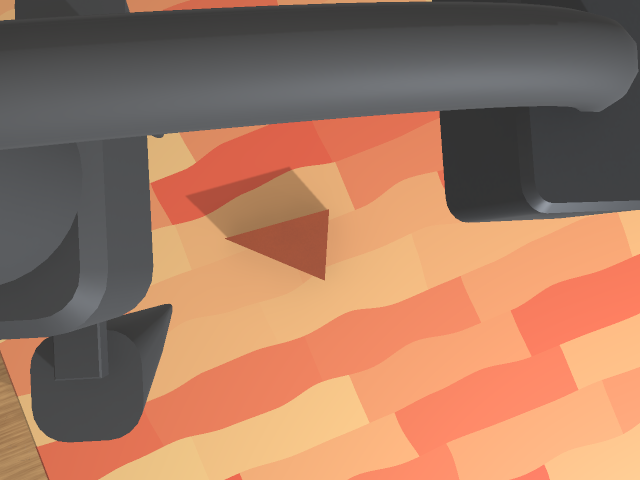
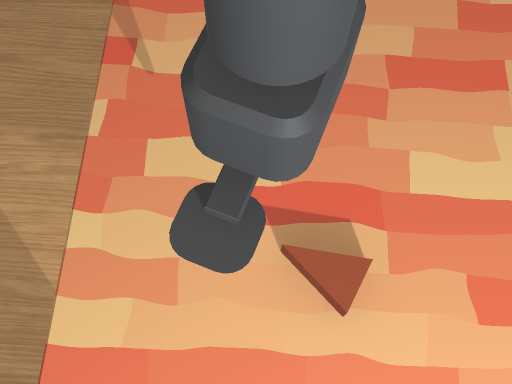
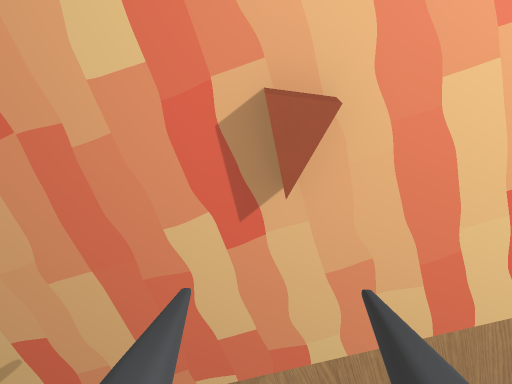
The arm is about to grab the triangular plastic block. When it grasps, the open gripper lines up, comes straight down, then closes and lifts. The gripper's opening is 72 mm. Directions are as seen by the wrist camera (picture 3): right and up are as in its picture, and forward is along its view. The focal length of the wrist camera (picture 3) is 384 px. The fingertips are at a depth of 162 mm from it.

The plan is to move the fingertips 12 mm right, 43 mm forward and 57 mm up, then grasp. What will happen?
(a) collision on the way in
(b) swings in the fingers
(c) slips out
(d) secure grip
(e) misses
d
